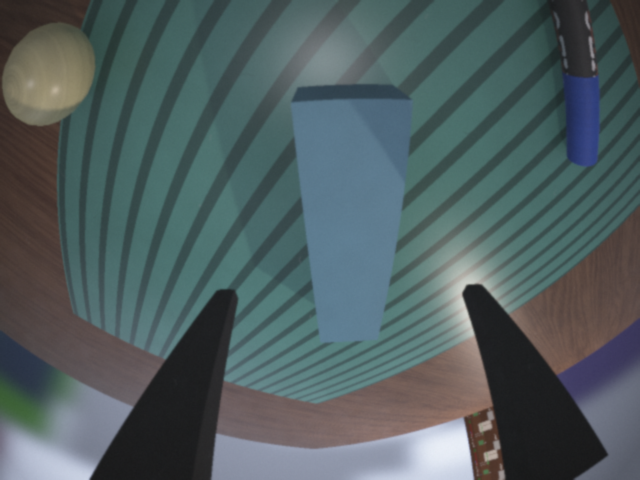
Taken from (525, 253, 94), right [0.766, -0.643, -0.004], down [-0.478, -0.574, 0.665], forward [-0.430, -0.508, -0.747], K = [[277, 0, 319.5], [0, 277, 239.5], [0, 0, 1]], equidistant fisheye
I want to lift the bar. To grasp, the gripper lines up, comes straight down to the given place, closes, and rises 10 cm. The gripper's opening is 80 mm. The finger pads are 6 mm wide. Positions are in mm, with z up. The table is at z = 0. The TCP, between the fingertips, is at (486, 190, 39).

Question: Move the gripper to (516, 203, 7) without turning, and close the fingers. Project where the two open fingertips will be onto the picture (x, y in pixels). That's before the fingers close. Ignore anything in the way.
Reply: (280, 169) and (487, 175)

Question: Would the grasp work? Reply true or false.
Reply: true
